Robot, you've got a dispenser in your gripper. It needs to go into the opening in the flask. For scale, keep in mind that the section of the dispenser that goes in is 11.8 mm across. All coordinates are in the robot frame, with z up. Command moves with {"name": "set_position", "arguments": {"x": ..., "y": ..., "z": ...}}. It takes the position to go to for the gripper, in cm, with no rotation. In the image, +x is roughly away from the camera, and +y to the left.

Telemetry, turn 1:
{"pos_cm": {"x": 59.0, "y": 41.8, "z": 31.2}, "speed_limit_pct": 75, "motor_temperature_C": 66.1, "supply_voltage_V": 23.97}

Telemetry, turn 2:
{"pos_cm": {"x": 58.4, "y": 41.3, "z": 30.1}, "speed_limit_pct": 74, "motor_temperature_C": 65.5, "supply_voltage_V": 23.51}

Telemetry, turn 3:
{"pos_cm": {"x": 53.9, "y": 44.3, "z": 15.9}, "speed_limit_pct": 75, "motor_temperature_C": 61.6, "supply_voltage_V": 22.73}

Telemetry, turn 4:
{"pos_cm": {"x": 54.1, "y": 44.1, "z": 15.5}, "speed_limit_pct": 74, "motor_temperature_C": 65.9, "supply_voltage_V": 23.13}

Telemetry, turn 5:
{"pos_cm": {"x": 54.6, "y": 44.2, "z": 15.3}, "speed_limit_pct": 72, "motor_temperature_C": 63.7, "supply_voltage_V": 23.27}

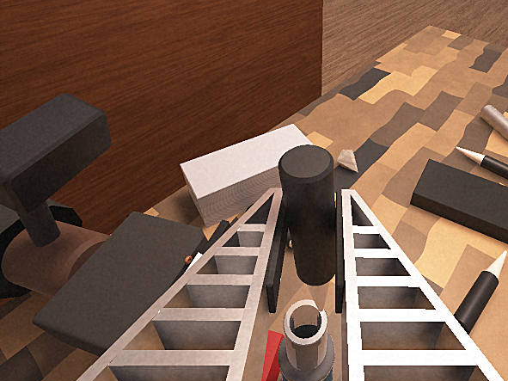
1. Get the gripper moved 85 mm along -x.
{"name": "set_position", "arguments": {"x": 46.1, "y": 44.2, "z": 15.3}}
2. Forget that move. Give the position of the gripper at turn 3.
{"x": 53.9, "y": 44.3, "z": 15.9}
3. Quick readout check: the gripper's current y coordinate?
44.2 cm
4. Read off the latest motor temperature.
63.7 C
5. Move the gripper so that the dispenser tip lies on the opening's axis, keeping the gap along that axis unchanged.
{"name": "set_position", "arguments": {"x": 55.0, "y": 44.9, "z": 15.3}}
